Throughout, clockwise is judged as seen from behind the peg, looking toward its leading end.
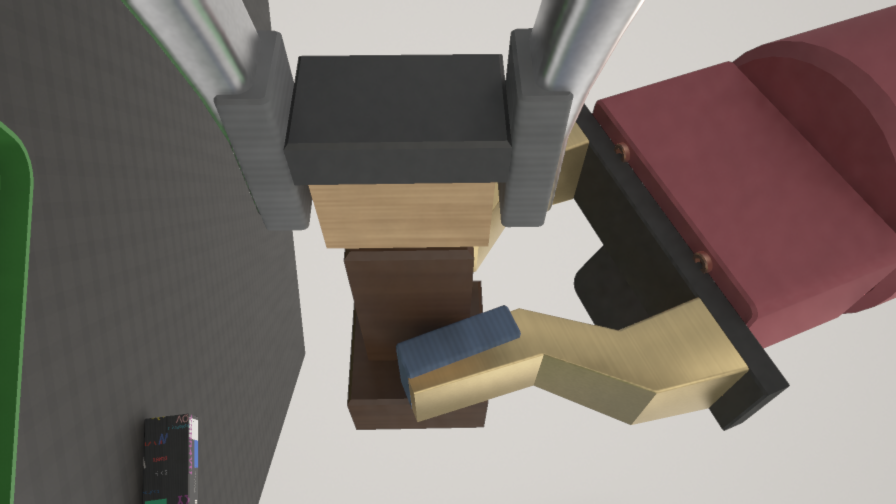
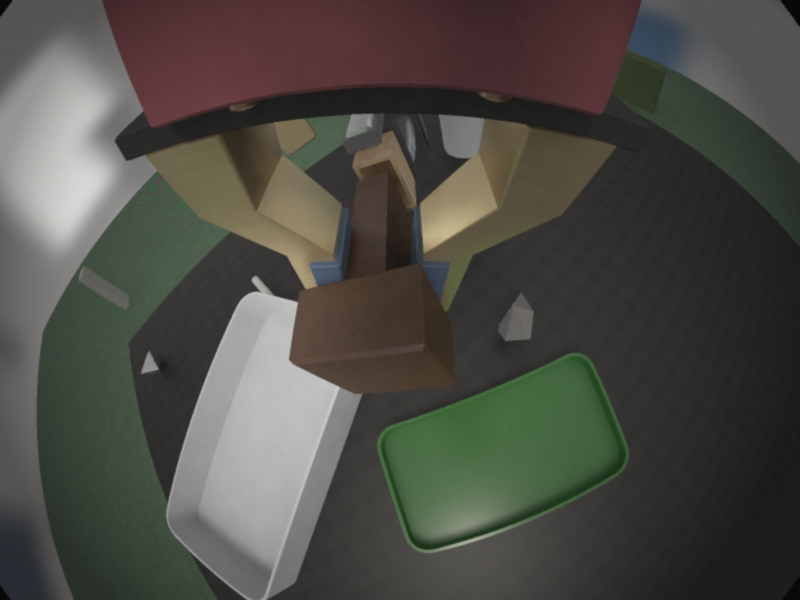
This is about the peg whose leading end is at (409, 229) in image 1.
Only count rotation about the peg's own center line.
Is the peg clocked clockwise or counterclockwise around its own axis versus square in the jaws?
counterclockwise

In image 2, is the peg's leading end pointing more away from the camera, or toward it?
away

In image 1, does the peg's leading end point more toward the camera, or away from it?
toward
